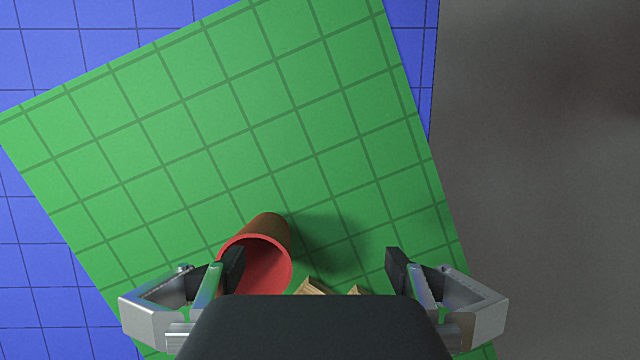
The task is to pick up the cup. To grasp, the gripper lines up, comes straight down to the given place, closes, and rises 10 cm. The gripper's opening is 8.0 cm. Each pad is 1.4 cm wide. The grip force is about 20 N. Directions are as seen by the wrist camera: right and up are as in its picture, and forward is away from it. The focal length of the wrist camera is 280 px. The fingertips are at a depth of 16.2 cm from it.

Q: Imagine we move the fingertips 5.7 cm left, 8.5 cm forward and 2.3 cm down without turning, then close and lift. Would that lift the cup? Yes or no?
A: Yes

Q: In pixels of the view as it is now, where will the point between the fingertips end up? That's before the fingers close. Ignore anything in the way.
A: [252, 256]

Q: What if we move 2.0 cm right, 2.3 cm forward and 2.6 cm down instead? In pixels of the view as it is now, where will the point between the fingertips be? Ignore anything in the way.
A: [347, 287]

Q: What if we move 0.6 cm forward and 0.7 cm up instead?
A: [315, 241]
